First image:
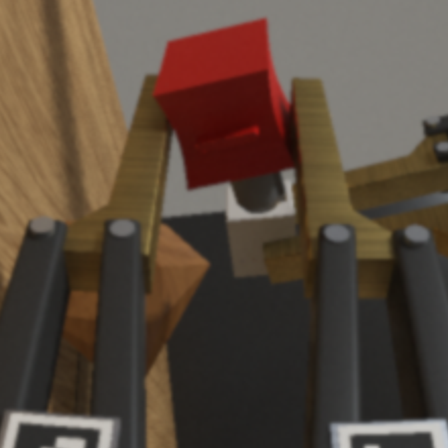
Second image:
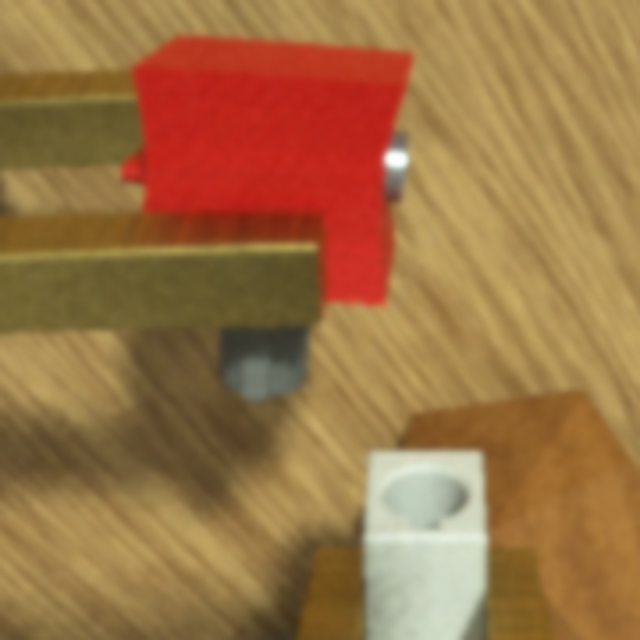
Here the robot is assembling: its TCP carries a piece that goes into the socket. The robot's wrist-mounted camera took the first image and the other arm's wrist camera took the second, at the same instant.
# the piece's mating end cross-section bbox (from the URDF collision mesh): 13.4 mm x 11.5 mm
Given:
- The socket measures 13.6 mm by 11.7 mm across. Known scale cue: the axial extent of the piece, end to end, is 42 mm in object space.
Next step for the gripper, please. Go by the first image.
Tilt the piece's rear end 9 deg right and 6 deg to the near side, pivoting on its leading end. Move the piece 21.1 mm to the far side. Then guide it straight in.

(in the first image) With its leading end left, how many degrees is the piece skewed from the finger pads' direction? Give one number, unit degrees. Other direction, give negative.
-16
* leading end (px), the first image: (257, 197)
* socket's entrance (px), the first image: (259, 199)
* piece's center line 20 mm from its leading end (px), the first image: (237, 132)
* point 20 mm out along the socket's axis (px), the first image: (253, 145)
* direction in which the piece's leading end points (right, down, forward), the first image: [0.26, 0.85, 0.46]
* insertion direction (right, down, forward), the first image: [0.09, 0.82, 0.56]
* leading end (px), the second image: (262, 378)
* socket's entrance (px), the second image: (425, 492)
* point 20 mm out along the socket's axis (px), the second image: (425, 367)
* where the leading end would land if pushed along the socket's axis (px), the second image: (272, 493)
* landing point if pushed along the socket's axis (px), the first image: (263, 248)
